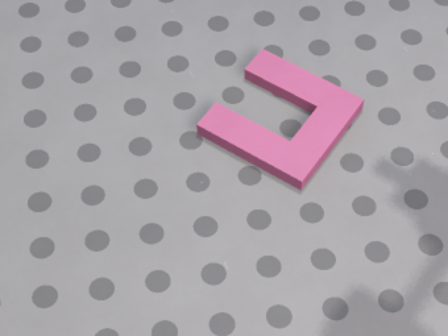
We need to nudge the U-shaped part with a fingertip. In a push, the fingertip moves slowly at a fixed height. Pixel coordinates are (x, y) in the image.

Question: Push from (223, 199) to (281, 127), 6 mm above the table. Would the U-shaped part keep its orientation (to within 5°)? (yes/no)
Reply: yes
